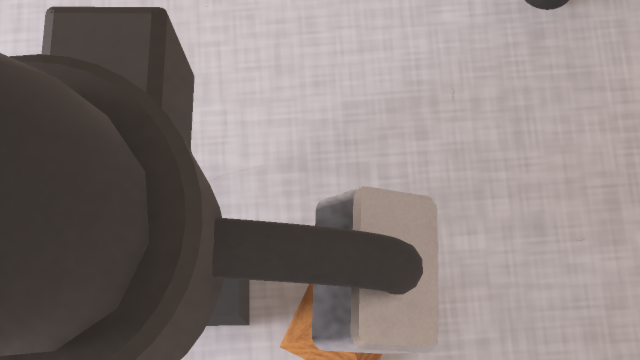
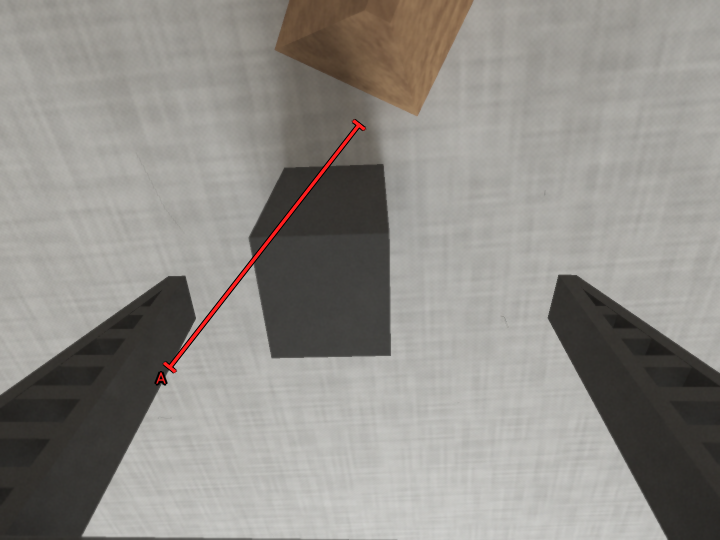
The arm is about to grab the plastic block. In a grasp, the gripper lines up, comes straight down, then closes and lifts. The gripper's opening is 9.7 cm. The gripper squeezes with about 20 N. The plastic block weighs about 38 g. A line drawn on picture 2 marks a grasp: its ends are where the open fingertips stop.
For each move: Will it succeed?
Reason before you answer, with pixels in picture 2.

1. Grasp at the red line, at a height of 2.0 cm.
Open fingertips: (169, 367) and (358, 125)
Way in: clear.
The fingers overlap it by 2.4 cm from their tips.
They meet a corner or a slope.
That's too steep for friction to hold.
Answer: No
